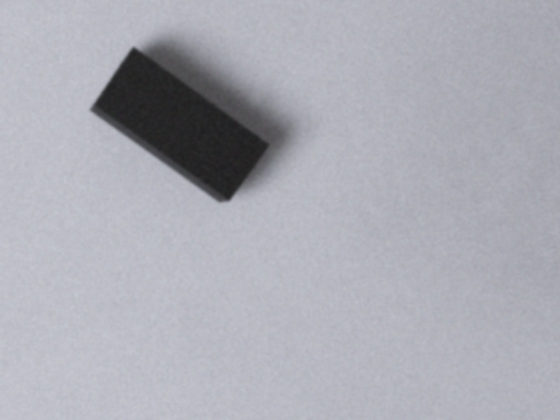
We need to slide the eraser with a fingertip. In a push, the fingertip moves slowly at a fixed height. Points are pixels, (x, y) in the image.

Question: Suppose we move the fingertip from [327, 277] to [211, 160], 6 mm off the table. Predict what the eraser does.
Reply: It slides along with almost no turn.
